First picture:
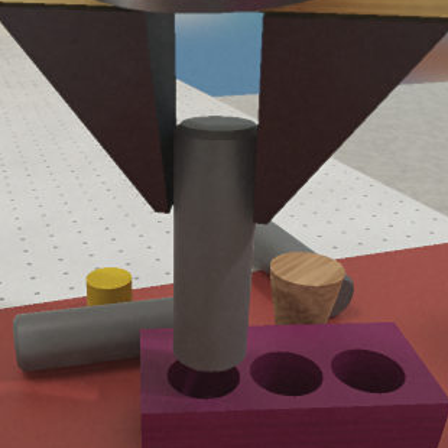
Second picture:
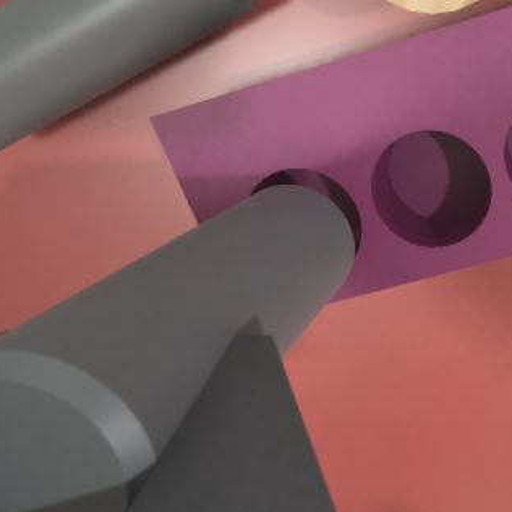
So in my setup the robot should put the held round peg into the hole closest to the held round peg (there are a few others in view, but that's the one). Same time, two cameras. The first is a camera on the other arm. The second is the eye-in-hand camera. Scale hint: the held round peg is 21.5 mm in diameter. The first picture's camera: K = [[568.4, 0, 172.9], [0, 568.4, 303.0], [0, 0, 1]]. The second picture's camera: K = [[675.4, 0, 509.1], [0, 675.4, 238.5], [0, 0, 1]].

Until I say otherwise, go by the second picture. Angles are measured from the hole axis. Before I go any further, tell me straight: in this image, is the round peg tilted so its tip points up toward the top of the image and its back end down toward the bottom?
No

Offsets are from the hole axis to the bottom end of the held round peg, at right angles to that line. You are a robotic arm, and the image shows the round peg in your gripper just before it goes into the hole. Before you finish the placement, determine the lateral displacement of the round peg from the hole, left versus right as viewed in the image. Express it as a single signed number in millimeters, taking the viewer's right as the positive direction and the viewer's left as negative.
+1.6 mm
